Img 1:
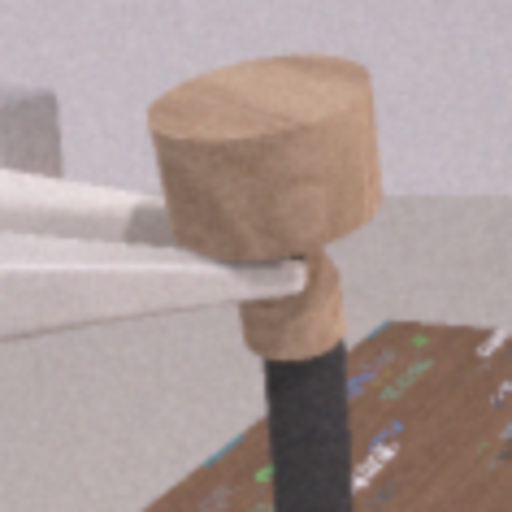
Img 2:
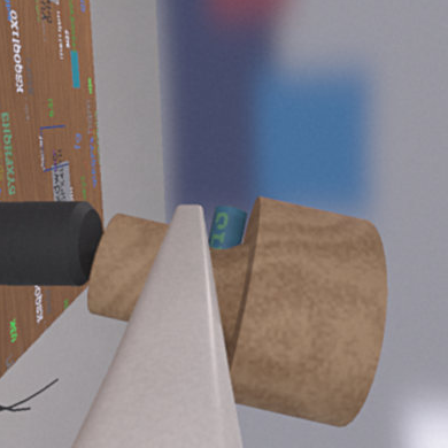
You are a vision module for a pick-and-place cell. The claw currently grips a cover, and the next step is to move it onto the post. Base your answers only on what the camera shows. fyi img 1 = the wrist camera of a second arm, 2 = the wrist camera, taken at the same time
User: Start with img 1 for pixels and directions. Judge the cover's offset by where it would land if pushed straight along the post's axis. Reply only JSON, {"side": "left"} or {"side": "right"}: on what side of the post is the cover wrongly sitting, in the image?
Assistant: {"side": "left"}

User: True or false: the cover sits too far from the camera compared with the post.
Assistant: False

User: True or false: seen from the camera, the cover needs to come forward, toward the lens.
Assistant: False

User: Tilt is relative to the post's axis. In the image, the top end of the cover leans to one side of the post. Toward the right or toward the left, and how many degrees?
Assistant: Toward the left, 4.4°

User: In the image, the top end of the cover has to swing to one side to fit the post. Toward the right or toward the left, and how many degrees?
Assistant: Toward the right, 4.4°

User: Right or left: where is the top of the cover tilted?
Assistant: left

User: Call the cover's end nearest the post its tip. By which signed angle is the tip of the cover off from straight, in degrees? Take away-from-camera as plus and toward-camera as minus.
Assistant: +13.1°
